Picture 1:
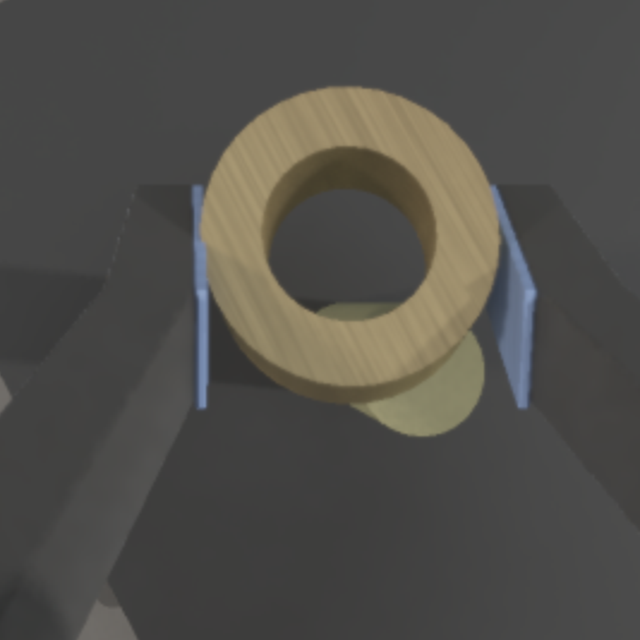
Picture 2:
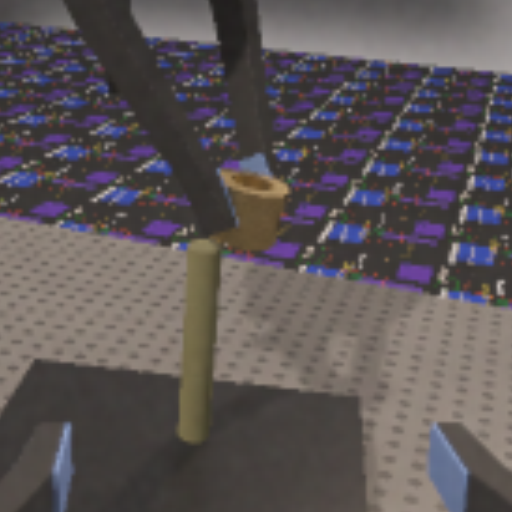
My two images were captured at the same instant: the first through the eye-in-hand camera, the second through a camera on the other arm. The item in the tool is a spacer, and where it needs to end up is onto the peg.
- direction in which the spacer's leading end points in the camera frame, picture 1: [0.08, 0.34, 0.94]
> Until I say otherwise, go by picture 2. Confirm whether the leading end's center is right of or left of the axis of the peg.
right
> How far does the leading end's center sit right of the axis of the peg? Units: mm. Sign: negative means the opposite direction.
10.2
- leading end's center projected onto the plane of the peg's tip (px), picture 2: [239, 247]
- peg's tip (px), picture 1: [420, 369]
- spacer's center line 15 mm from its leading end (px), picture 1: [348, 237]
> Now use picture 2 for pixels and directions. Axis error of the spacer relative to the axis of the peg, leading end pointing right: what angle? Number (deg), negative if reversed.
-8
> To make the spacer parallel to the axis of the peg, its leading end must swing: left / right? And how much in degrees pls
right, 8 deg
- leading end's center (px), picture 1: [346, 266]
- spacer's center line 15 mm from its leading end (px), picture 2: [251, 189]
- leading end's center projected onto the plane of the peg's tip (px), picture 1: [342, 267]
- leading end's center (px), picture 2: [239, 236]
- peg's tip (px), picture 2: [205, 245]
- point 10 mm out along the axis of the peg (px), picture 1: [437, 374]
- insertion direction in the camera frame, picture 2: [-0.04, 0.91, 0.41]
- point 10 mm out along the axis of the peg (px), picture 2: [206, 214]
